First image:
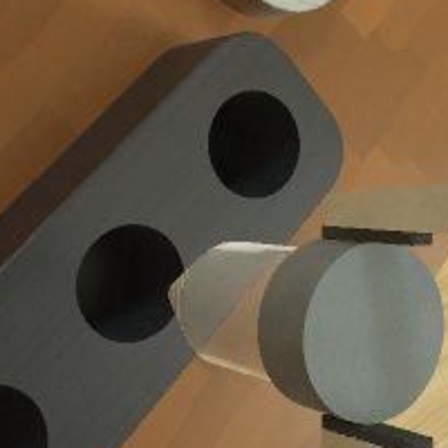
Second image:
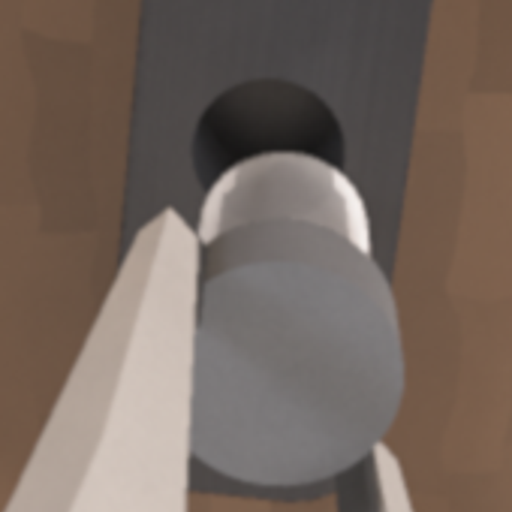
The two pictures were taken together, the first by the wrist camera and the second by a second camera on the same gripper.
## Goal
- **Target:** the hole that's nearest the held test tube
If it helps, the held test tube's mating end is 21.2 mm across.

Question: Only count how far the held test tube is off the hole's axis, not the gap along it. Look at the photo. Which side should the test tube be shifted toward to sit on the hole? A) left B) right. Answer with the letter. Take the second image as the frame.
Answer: A
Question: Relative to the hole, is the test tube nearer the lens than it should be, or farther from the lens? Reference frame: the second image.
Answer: Nearer
